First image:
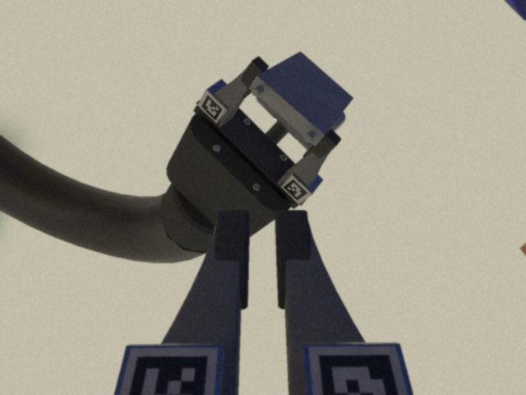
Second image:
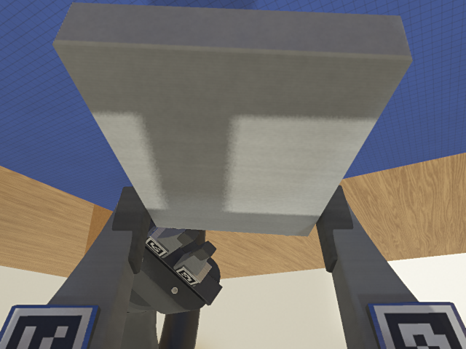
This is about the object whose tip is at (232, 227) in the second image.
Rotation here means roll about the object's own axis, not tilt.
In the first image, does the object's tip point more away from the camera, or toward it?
Toward
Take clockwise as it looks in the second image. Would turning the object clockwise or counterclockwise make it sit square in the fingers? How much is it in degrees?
Counterclockwise, 4 degrees
